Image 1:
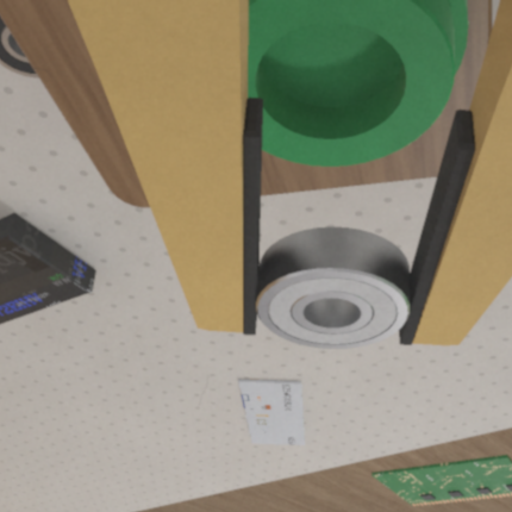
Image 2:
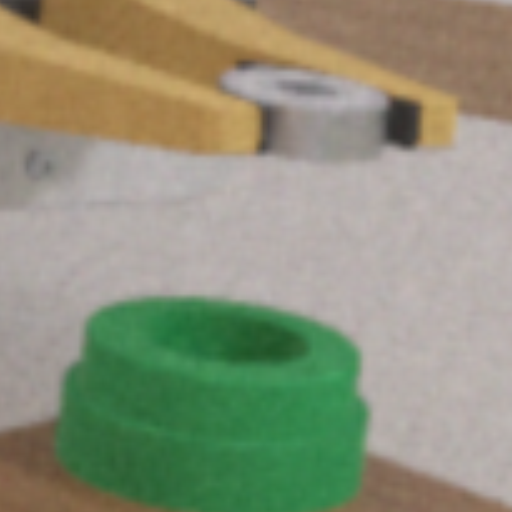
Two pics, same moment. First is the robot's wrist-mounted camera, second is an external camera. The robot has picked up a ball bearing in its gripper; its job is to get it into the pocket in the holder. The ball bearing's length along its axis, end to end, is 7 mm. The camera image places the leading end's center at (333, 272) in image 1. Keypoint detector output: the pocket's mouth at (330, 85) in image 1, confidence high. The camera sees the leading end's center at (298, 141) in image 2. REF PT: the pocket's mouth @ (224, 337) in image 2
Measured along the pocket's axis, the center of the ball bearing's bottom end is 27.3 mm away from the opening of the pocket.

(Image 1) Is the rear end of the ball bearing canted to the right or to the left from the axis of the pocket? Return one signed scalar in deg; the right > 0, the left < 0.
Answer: 0
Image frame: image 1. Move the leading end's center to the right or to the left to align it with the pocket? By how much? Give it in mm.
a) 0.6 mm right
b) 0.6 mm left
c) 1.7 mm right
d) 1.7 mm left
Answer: d
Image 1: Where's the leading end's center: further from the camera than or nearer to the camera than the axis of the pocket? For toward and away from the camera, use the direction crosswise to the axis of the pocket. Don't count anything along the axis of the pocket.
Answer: further
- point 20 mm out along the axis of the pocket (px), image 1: (324, 196)
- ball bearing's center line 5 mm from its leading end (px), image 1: (332, 303)
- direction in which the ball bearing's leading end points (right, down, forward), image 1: [0.07, -0.92, 0.39]
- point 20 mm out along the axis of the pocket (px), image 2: (243, 183)
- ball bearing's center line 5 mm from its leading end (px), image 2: (303, 101)
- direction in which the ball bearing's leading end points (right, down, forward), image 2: [-0.13, 0.95, 0.27]
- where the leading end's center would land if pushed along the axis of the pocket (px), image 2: (270, 353)
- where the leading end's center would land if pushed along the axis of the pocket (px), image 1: (339, 122)
